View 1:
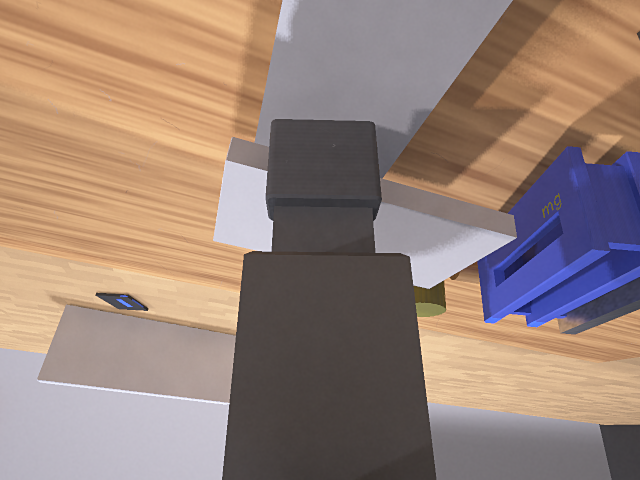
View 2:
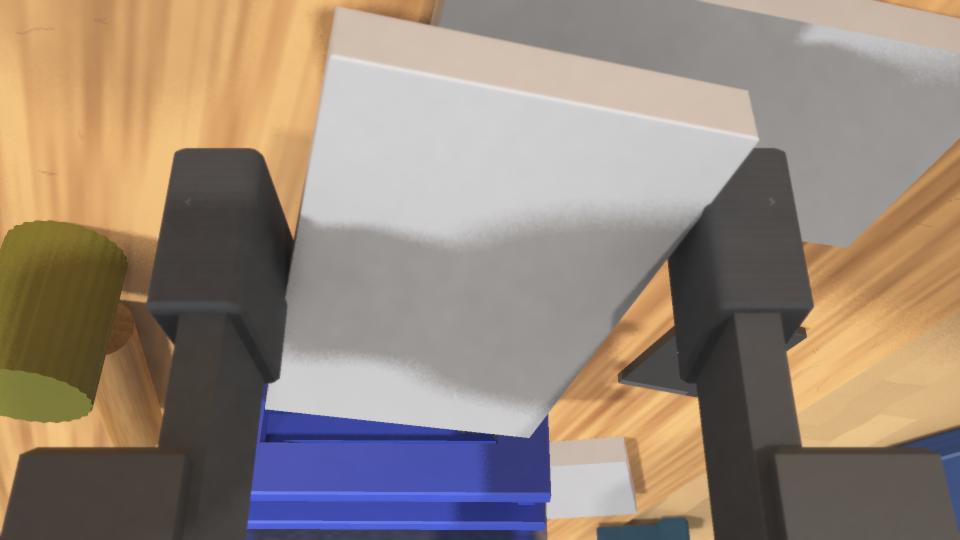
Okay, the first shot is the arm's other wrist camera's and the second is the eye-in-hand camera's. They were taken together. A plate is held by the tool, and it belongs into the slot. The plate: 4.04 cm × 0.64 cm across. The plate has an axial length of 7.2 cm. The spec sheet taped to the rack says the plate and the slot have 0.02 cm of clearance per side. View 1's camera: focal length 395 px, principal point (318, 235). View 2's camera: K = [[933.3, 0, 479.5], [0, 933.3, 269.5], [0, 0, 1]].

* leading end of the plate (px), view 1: (466, 257)
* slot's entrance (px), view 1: (522, 254)
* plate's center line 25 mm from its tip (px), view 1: (388, 238)
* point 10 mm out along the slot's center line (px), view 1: (490, 251)
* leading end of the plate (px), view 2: (401, 405)
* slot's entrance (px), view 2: (379, 424)
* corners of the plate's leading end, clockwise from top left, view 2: (270, 370), (527, 400), (528, 438), (264, 409)
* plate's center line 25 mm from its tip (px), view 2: (438, 324)
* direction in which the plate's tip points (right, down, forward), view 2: [-0.26, 0.54, 0.80]
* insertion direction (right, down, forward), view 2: [0.00, 0.54, 0.84]
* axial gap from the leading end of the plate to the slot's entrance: 20.1 mm
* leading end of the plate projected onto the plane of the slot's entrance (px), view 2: (410, 454)
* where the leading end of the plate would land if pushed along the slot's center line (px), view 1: (535, 263)

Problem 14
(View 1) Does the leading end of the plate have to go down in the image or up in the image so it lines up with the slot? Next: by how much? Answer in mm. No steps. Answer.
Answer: 2.3 mm up

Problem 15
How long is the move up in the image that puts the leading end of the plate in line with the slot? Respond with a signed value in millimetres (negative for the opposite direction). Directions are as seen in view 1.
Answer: 2.3

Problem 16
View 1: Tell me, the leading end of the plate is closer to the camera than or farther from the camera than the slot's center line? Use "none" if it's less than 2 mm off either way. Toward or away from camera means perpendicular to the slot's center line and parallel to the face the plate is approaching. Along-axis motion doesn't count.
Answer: closer

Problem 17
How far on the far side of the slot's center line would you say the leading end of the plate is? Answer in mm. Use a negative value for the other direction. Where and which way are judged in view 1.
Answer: -7.4

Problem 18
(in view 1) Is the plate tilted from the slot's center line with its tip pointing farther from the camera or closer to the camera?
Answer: farther

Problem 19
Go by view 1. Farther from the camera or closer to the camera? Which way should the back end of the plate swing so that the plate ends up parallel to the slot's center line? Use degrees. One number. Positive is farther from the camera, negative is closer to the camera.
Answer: 13

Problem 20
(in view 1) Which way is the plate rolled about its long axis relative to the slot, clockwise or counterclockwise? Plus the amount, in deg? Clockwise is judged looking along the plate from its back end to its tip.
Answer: 0°

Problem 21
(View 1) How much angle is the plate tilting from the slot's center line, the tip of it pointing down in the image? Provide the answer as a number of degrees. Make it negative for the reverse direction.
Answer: 8

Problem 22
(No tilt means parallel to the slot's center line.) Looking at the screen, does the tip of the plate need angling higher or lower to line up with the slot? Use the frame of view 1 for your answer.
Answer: Higher
